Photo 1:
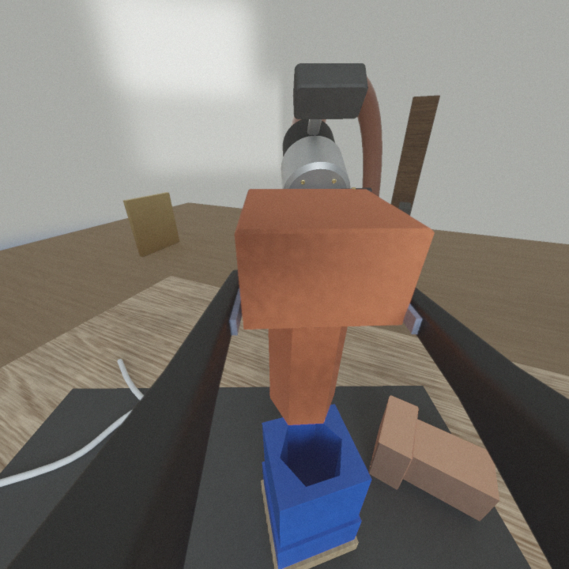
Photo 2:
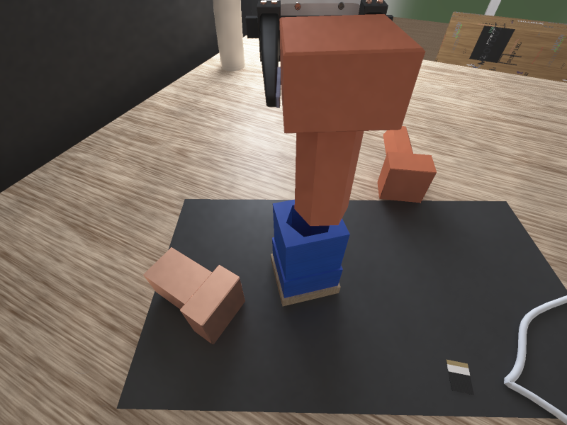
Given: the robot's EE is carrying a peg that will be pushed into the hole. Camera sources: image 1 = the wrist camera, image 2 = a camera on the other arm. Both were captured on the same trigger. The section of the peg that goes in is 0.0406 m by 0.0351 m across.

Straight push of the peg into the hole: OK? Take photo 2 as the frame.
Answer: Not yet. Tilt the peg's rear end 3° towards the camera, pivoting on its tip. Turn it 12° counterclockwise, as seen from its rear end. Shift the peg 8.4 mm left and 14.1 mm away from the camera. Then slide it straight in.
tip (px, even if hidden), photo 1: (302, 397)
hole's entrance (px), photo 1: (311, 448)
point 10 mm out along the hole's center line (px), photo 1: (312, 439)
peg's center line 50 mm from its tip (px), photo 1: (307, 339)
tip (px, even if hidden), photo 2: (321, 209)
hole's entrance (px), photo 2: (309, 218)
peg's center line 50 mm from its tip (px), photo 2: (327, 154)
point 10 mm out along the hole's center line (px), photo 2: (310, 210)
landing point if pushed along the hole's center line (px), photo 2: (317, 232)
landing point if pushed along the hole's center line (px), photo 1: (300, 424)

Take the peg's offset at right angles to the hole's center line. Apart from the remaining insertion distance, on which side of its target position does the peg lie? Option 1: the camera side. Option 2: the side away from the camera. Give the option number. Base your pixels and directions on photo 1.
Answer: 2

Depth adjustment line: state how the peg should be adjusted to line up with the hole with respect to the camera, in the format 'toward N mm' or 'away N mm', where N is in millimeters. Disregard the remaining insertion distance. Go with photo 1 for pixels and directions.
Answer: toward 14.0 mm
